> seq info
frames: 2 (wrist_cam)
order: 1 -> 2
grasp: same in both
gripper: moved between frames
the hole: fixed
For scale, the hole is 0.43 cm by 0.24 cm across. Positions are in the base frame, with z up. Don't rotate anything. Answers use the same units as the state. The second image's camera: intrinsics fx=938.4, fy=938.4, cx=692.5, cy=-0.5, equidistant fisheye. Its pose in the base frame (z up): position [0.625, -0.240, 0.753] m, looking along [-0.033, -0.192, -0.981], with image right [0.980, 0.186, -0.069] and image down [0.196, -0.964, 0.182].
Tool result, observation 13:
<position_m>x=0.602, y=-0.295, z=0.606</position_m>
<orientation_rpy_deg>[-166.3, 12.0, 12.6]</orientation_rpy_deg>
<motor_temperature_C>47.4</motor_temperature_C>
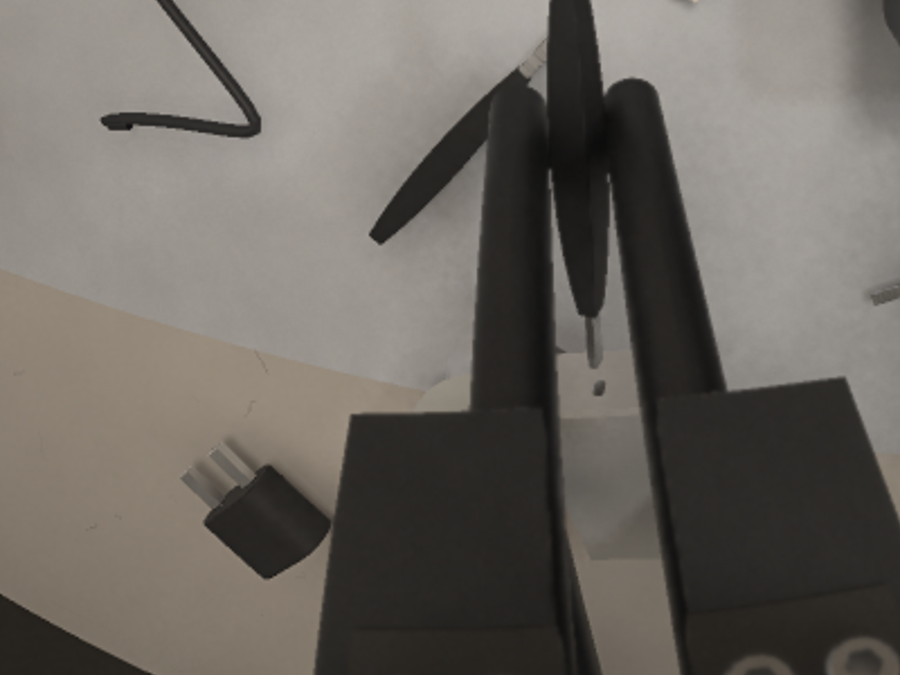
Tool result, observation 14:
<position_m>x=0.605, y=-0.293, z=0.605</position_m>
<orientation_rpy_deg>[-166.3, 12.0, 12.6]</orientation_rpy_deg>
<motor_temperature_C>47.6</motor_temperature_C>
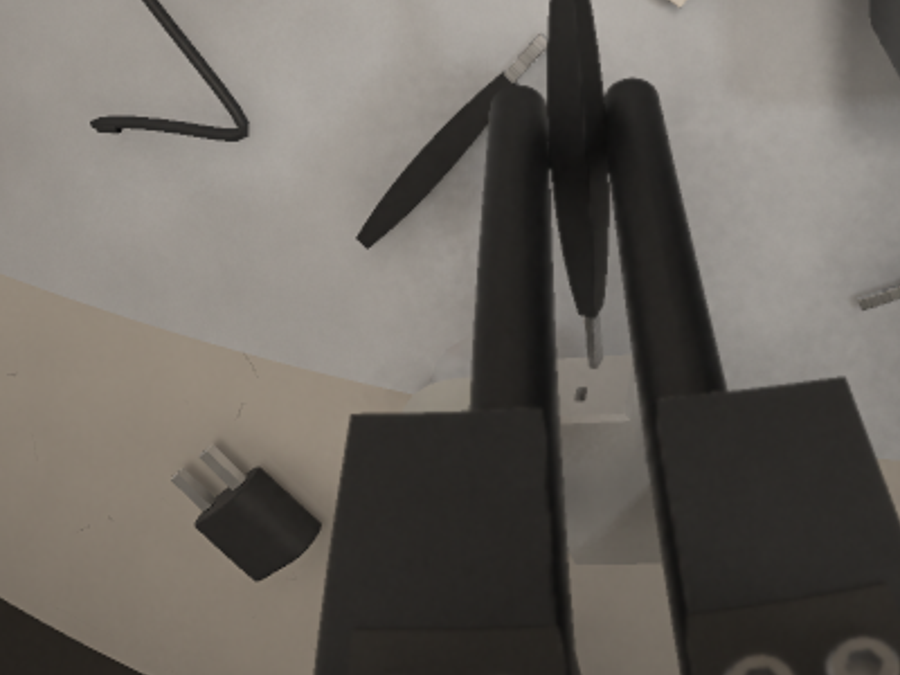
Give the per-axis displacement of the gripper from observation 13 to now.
x=0.003, y=0.002, z=-0.001
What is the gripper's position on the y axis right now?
-0.293
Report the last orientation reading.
[-166.3, 12.0, 12.6]
